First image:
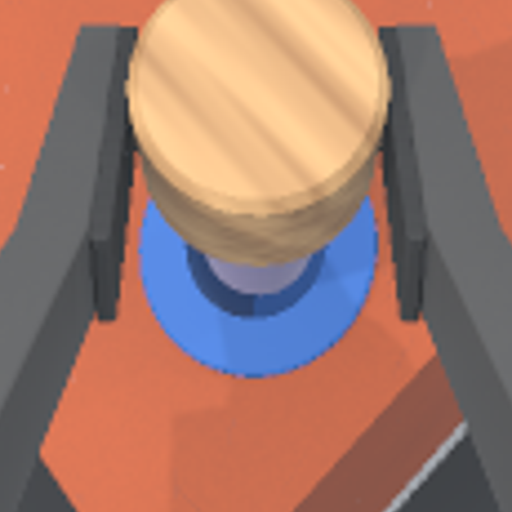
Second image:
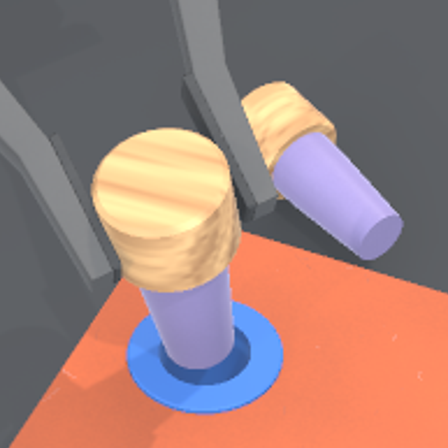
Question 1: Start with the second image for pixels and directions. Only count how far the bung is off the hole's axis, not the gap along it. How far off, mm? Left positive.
0.9 mm
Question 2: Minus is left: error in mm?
-0.9 mm
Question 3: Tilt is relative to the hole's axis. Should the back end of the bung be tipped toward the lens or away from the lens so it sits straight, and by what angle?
Away from the lens, 8°
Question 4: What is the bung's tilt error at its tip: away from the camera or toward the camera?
The tip is off by 8° away from the camera.
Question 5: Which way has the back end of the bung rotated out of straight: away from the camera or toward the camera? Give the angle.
Toward the camera, 8°
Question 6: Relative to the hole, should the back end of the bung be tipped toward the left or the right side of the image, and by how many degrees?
Toward the right side, 8 degrees
